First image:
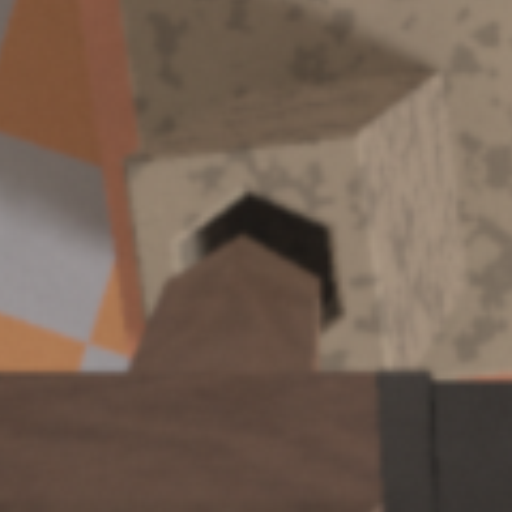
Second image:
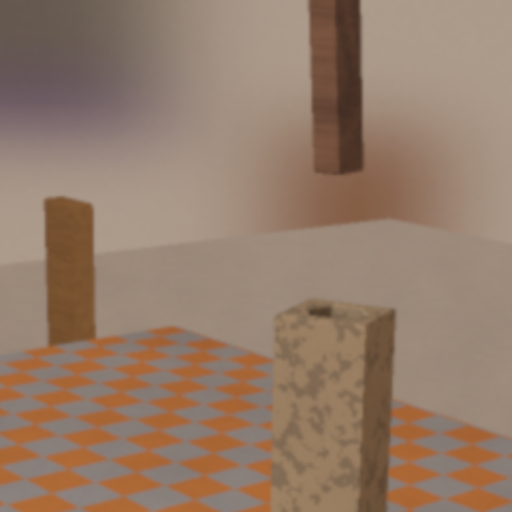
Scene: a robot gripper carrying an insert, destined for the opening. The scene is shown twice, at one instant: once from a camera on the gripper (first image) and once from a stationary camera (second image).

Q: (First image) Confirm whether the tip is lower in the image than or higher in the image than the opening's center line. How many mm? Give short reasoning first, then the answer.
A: Tip at [243, 322], opening at [257, 279]
Gap along the axis ≈ 25.8 mm
Pushed straight in, it lands at [310, 259]
Its miss has a component of 21.0 px up in the image
Scale that way ≈ 15.59 px/mm
Offset = 21.0 / 15.59 = 1.3 mm
Answer: 1.3 mm higher

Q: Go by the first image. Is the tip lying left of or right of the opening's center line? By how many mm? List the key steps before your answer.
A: Tip at [243, 322], opening at [257, 279]
Gap along the axis ≈ 25.8 mm
Pushed straight in, it lands at [310, 259]
Its miss has a component of 52.7 px right
Scale that way ≈ 15.57 px/mm
Offset = 52.7 / 15.57 = 3.4 mm
Answer: 3.4 mm right

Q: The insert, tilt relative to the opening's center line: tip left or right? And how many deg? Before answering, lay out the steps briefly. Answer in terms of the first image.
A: Tip at [243, 322]
30 mm back along its center line: [220, 423]
If it were straight, that would be at [135, 426]
The difference has a component of 83.7 px right
At about 21.7 px/mm, that's 83.7 / 21.7 = 3.9 mm
Its tail end leans asin(3.9 / 30) = 7° that way, so its tip points left
Answer: 7 degrees left

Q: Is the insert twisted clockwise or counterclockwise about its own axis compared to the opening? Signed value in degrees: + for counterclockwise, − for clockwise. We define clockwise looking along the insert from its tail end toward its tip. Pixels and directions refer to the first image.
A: -7
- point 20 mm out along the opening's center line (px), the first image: [202, 328]
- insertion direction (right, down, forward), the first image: [0.15, -0.15, 0.98]
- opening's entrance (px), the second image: [336, 311]
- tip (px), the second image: [338, 168]
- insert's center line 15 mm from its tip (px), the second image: [336, 80]
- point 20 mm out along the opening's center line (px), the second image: [340, 199]
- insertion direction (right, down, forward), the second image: [-0.04, 0.96, 0.29]
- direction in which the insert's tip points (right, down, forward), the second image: [0.02, 0.92, 0.40]
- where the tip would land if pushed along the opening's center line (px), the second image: [333, 315]

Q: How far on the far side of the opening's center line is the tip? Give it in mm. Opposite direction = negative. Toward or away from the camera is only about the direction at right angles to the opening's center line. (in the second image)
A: -3.6

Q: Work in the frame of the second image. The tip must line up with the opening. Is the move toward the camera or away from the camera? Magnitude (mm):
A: 3.6 mm away

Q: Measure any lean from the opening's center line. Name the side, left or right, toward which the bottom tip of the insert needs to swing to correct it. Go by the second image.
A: left

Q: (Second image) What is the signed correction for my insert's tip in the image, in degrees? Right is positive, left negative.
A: -3°
